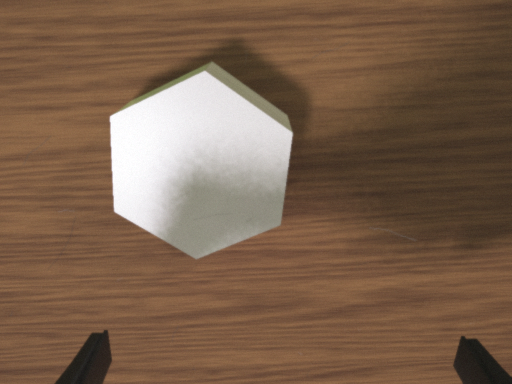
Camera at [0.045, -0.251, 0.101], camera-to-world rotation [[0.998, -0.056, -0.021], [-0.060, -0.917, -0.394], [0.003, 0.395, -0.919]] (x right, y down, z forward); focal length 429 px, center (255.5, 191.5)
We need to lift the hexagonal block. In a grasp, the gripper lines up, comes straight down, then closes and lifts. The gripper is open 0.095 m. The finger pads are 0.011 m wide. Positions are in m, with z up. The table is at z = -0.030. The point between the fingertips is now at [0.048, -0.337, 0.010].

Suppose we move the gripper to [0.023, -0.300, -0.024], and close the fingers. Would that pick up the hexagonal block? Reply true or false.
true
